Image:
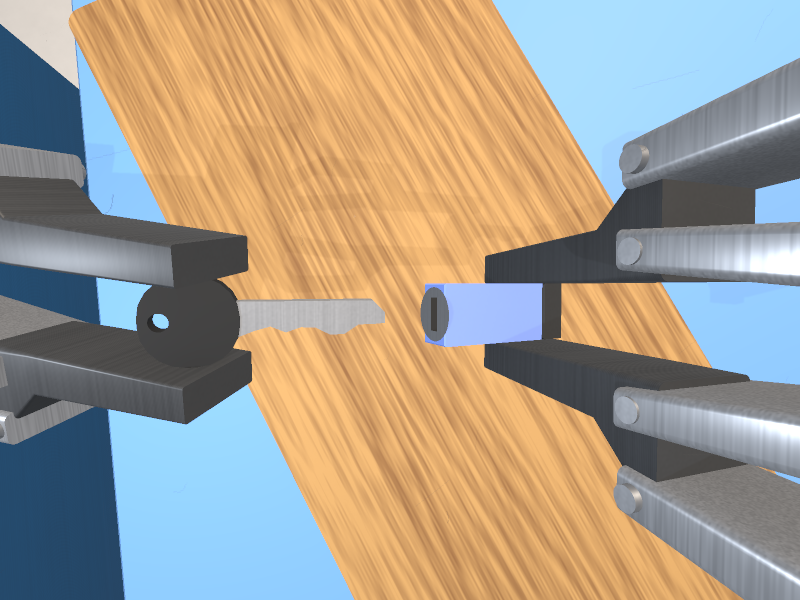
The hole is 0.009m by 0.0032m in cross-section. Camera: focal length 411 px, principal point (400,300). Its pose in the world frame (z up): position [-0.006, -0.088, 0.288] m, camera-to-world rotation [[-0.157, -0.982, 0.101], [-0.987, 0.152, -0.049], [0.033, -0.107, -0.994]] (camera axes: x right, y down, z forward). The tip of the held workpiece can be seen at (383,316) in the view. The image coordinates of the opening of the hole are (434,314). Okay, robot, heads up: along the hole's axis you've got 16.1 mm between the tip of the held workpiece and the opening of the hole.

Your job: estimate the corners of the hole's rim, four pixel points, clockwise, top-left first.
(430,297), (437,297), (437,331), (430,330)
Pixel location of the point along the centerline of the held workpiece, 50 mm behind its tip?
(152,321)
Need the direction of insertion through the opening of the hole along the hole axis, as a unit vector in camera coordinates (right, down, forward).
[0.89, -0.02, 0.45]
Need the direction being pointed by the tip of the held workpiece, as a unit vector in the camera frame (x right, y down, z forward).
[0.96, -0.01, 0.26]
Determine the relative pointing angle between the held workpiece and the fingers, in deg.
31 degrees
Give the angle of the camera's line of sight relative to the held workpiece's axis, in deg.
77 degrees
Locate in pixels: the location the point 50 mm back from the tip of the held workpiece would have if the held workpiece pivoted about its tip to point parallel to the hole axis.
(142,325)
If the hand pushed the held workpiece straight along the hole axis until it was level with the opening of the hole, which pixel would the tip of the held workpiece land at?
(440,314)
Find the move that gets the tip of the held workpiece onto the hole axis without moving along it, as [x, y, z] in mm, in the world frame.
[0.4, 1.2, -2.7]
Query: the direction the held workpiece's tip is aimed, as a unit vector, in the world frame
[-0.11, -0.97, -0.23]
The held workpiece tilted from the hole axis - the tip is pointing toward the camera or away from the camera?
Toward
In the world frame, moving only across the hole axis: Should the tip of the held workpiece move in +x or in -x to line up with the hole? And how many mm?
+x, 0.4 mm
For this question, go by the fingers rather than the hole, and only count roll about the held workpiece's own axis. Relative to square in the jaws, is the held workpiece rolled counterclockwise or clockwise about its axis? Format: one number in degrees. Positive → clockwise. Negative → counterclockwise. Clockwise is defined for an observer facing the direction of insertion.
-6
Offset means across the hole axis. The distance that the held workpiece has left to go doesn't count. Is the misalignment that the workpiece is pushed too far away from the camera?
No
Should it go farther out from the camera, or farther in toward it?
Farther out from the camera, 3.0 mm.
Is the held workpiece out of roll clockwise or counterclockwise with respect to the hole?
Clockwise
